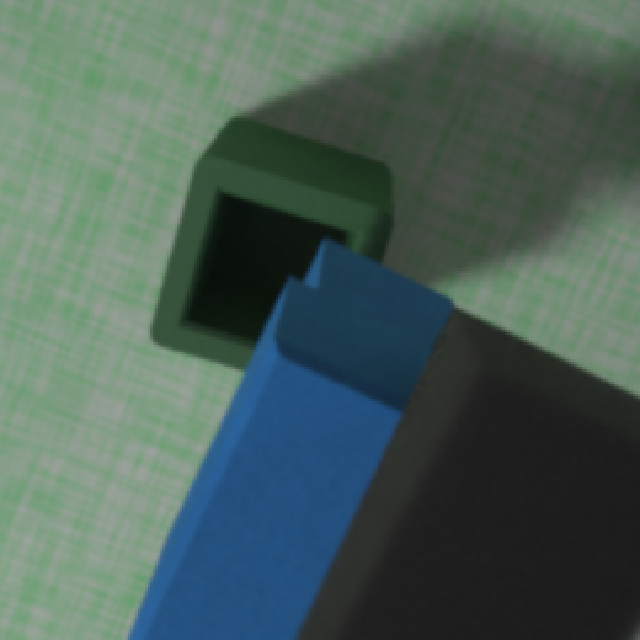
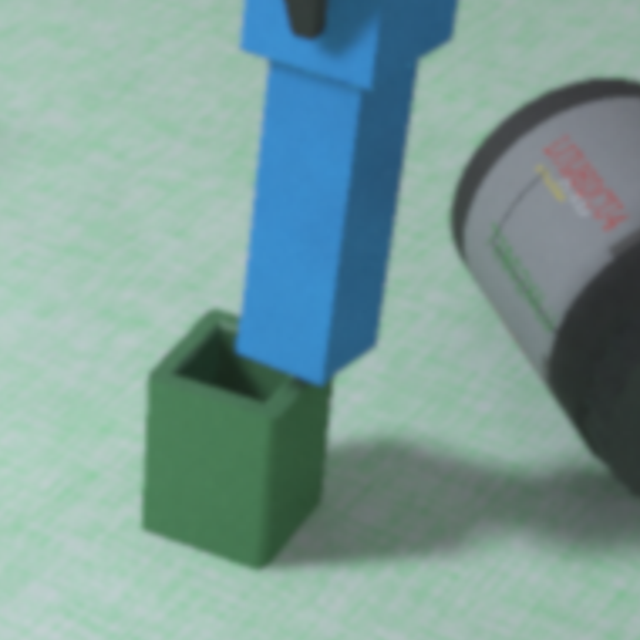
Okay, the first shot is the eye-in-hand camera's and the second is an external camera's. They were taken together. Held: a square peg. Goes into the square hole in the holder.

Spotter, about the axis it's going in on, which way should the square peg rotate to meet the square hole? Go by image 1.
Counterclockwise
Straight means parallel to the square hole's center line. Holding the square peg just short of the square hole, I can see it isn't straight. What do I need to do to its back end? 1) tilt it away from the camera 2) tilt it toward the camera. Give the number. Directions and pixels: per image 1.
1
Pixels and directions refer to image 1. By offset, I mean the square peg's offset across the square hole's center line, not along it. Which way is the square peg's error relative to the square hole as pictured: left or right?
Right
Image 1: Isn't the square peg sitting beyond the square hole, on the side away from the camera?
Yes
